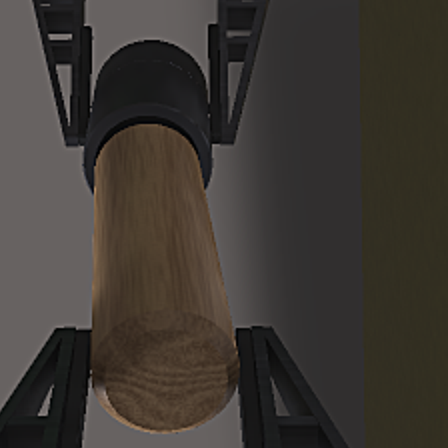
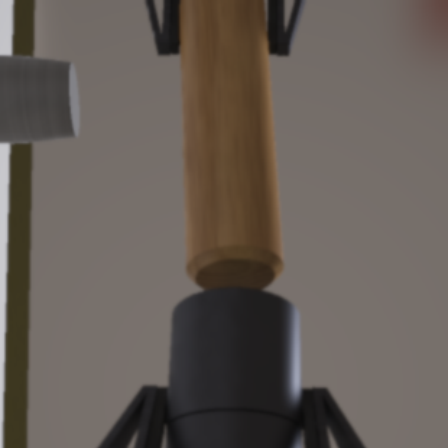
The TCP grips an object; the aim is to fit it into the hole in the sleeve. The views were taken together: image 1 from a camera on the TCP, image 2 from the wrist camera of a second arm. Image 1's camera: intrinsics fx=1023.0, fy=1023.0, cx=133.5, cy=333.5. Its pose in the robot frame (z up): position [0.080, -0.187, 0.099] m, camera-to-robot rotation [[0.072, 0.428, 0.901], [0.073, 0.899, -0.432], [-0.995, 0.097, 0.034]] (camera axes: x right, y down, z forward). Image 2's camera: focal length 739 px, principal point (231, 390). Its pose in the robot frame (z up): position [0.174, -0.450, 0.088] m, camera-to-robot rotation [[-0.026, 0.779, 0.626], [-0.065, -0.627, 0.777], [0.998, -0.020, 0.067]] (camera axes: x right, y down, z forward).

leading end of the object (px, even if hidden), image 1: (147, 170)
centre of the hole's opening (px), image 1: (147, 165)
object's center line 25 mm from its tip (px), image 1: (151, 223)
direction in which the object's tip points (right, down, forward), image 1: [-0.02, -0.53, 0.85]
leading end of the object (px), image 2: (235, 277)
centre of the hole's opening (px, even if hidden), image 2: (235, 317)
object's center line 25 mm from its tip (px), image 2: (230, 180)
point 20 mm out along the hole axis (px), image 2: (237, 238)
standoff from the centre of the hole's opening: 8.2 mm
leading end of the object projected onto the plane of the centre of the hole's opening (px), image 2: (234, 311)
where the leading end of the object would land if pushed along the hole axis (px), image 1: (148, 153)
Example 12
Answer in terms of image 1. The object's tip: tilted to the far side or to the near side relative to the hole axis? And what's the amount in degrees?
far side, 3°
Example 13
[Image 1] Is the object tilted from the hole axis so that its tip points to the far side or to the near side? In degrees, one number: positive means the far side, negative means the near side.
3
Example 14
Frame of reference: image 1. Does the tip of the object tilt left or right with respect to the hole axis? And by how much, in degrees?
left, 3°
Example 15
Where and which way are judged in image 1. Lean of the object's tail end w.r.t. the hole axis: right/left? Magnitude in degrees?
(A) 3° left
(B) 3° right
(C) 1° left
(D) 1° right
B
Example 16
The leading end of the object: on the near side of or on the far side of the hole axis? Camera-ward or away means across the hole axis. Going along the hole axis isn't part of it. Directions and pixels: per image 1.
near side
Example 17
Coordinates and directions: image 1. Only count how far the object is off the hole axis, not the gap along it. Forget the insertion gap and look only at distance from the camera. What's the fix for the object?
Move it away from the camera.
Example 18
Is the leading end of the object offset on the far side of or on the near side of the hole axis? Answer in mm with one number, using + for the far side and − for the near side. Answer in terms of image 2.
-2.7
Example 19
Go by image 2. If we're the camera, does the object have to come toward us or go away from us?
away from us
